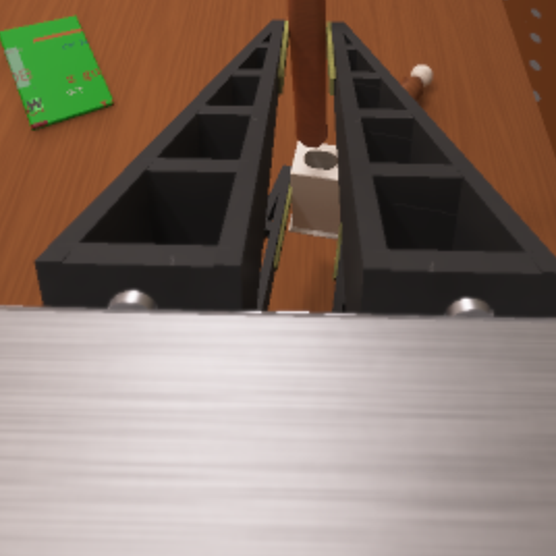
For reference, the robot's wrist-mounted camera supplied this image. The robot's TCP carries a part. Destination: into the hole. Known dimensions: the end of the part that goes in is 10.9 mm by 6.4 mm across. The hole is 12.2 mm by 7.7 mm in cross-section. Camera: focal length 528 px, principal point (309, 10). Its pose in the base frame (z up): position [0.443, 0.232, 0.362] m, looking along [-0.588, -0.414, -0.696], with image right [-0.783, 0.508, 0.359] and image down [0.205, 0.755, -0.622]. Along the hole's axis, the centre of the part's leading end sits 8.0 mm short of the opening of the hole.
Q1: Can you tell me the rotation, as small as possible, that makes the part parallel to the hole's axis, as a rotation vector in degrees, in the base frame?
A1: [-1, -1, 0]
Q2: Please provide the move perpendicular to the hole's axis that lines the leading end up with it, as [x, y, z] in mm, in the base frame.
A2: [-1.6, 2.5, 1.3]
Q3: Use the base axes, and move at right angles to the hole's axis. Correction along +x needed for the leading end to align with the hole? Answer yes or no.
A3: no
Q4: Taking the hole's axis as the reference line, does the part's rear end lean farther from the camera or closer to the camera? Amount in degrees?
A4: 0.2° farther
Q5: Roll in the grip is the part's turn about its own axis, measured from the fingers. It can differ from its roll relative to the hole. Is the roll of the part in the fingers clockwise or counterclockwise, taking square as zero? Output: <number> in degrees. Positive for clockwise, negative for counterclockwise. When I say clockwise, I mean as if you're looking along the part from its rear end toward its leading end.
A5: 6.5
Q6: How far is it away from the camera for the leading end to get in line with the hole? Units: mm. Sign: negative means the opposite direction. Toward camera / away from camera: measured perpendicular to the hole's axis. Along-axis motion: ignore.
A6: -1.2
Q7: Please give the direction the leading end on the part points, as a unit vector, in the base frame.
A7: [-0.23, 0.35, -0.91]
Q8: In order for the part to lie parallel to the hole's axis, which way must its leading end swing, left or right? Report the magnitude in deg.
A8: 1.5° left
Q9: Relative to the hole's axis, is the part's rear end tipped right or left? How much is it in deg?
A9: 1.5° left
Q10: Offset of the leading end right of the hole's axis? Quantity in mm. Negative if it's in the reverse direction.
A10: -3.0
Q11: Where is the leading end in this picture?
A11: (312, 143)
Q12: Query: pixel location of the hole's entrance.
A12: (320, 159)
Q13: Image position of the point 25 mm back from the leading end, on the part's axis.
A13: (310, 94)
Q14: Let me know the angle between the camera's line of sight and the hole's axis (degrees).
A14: 35.5
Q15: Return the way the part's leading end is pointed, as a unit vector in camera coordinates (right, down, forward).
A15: [0.03, 0.78, 0.62]
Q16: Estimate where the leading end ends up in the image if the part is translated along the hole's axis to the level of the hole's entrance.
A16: (312, 156)
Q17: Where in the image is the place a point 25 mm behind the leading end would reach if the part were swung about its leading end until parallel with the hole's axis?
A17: (312, 94)
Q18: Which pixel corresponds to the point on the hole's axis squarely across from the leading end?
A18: (320, 145)
